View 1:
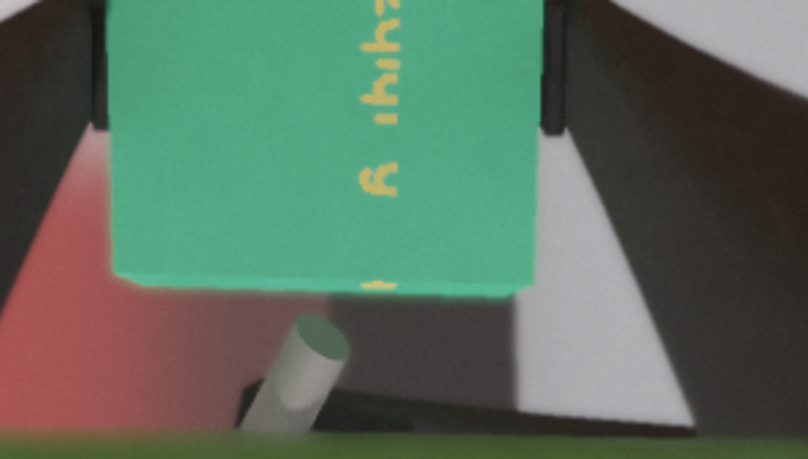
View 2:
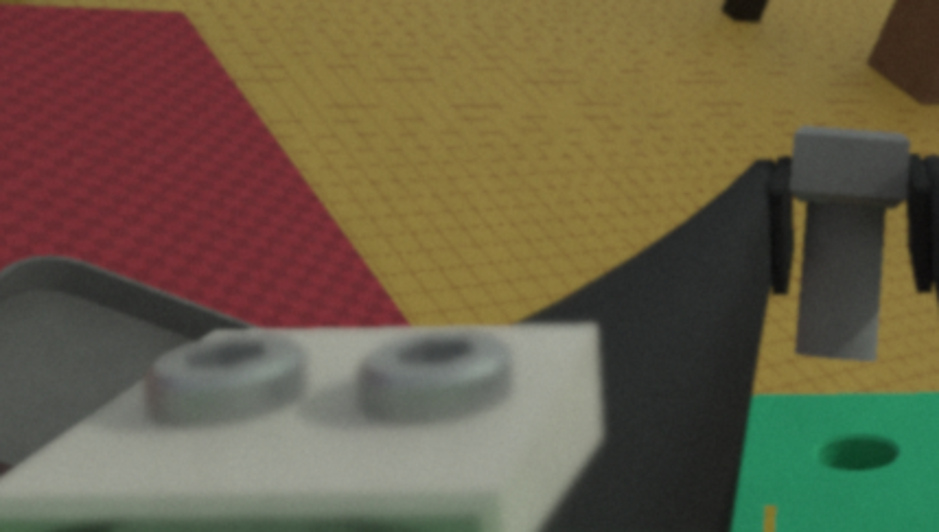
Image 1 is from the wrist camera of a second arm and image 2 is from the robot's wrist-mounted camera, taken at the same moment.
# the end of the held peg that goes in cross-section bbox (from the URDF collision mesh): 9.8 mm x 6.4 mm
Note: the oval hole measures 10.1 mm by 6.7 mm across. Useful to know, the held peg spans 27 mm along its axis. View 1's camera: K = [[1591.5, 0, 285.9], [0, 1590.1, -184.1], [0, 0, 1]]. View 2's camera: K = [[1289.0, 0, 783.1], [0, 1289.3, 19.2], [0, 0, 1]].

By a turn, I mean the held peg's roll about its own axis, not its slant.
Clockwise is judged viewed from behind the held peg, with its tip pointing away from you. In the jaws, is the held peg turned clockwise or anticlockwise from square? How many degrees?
1° anticlockwise
